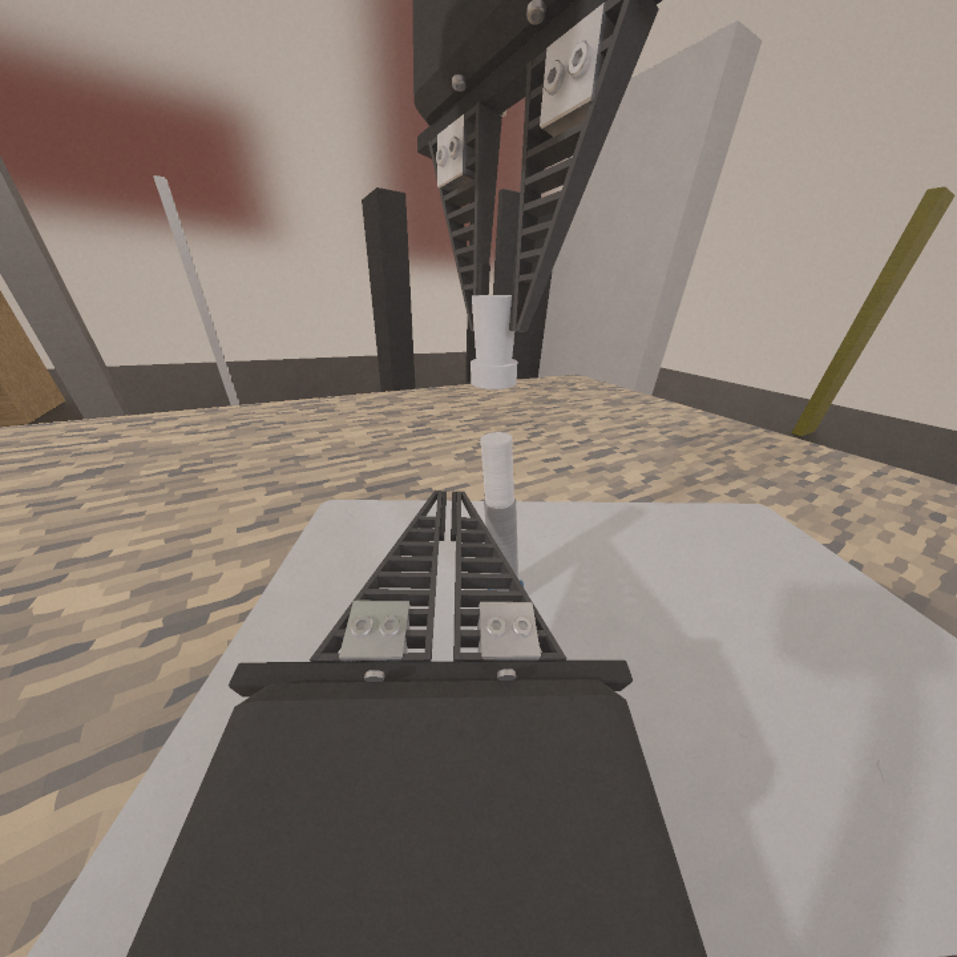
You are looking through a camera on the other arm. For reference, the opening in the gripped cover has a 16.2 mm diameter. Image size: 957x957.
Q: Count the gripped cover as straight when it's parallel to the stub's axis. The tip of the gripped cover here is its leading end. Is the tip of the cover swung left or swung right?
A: It's swung left.
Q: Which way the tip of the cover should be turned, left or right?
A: It should be turned to the right.
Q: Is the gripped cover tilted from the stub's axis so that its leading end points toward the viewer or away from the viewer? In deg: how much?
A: away, 2.0°
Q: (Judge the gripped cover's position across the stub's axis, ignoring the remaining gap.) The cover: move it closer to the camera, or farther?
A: Farther
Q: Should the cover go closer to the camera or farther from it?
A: Farther
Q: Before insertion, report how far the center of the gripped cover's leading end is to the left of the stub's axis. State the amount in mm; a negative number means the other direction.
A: -0.3
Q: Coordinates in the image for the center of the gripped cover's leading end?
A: [493, 383]
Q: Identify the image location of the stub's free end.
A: [496, 438]
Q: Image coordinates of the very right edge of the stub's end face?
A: [512, 437]
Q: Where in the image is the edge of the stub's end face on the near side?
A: [496, 444]
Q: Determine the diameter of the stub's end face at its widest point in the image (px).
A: 32 px
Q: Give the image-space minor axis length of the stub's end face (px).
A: 12 px
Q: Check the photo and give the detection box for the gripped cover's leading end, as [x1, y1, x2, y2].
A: [471, 377, 516, 389]
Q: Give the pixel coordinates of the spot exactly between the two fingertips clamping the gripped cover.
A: [497, 331]
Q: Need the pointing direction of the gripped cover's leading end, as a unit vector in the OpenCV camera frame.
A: [0.01, 0.85, 0.52]
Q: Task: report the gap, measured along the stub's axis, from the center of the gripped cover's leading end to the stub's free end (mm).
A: 27.0 mm
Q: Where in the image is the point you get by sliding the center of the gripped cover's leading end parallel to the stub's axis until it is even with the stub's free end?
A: [496, 440]
